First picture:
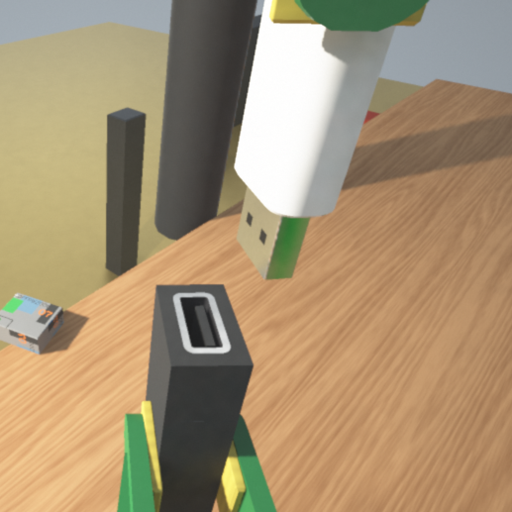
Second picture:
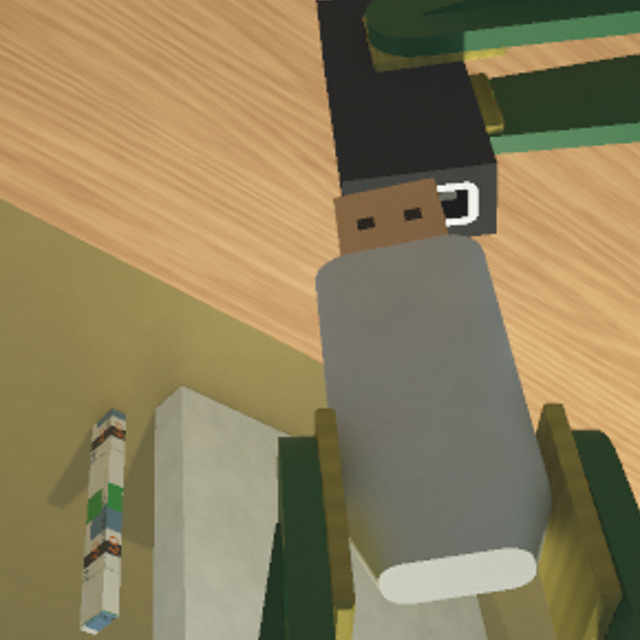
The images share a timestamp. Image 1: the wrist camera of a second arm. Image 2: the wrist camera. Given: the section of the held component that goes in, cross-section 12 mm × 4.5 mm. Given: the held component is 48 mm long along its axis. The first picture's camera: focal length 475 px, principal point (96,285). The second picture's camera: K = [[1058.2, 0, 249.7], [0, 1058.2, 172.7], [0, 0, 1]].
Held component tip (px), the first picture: (262,258)
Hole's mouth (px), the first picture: (200,320)
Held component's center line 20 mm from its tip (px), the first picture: (293,133)
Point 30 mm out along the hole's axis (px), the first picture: (231,138)
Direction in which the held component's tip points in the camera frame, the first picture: [0.00, 0.80, 0.61]
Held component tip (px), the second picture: (386,200)
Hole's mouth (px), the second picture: (420,208)
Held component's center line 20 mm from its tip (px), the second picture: (410,327)
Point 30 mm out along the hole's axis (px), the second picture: (462,392)
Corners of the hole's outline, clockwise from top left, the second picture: (371,199), (468,188), (469,216), (374,227)
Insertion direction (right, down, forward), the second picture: [-0.02, -0.63, 0.78]
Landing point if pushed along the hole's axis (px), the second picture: (377,154)
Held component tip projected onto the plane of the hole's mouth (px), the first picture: (251,300)
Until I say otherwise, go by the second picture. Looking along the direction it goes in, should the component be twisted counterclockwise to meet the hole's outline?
No.
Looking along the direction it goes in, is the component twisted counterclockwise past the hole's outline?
Yes.
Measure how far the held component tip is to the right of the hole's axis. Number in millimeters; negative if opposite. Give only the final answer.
-3.9
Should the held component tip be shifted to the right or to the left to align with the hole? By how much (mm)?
Right, 3.9 mm
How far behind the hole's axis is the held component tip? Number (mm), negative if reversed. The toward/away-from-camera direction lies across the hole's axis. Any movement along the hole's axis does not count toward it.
-10.2
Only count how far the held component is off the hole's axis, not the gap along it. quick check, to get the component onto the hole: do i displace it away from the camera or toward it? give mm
away from the camera, 10.2 mm
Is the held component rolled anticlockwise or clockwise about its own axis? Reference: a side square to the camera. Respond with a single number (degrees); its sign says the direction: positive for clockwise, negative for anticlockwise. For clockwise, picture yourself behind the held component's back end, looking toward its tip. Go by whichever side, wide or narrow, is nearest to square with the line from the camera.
-1.6
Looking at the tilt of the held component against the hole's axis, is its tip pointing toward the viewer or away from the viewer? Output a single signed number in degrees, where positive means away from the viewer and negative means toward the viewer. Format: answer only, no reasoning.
0.0
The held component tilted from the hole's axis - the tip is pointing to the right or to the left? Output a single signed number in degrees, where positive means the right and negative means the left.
0.0
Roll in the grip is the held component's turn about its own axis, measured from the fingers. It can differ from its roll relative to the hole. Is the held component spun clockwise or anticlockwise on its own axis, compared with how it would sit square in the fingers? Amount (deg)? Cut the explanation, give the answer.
Anticlockwise, 13.7 deg
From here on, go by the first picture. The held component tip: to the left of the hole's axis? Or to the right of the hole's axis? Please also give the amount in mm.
Right, 7.4 mm
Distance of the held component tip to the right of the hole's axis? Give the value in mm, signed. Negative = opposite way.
7.4
